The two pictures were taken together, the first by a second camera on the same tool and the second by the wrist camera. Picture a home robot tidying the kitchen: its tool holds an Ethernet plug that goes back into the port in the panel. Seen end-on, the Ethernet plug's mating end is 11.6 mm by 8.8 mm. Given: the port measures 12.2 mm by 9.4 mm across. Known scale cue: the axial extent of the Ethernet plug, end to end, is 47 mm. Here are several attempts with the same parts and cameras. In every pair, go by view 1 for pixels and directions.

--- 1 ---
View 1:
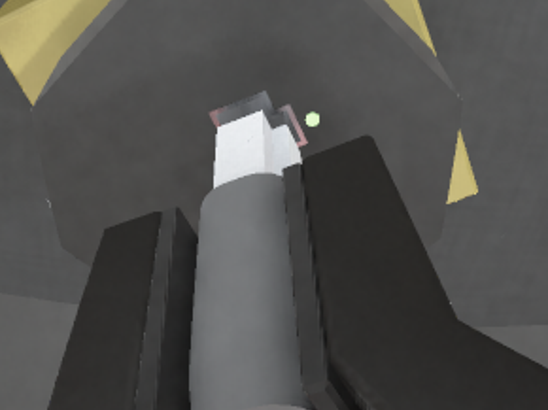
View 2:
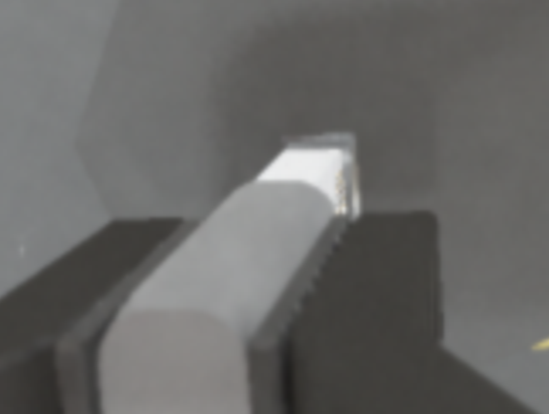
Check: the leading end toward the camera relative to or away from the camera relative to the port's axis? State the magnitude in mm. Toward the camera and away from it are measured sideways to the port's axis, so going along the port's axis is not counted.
0.0 mm
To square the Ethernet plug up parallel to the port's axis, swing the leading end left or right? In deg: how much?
0 deg
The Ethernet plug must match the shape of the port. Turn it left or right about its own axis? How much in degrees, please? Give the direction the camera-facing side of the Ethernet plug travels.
0 deg
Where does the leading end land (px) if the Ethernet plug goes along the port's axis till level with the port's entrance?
(256, 139)

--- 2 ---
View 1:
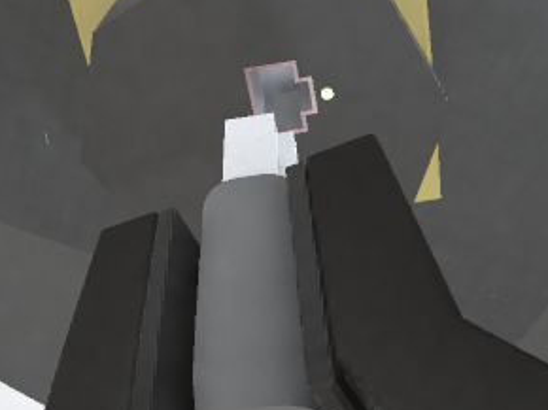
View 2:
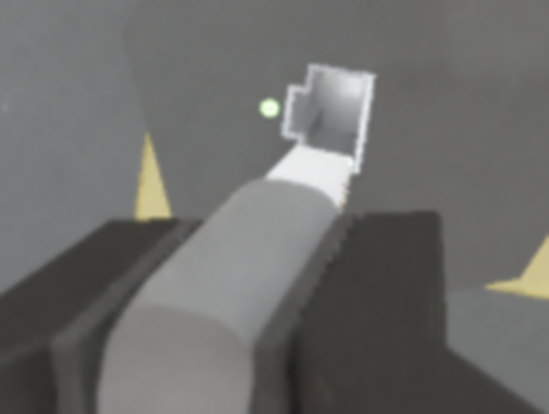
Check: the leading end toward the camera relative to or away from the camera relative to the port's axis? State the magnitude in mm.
2.9 mm toward
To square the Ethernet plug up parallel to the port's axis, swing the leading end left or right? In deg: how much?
3 deg right
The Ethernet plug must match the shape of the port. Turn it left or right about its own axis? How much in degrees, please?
1 deg left
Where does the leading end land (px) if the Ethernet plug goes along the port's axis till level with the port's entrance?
(261, 84)
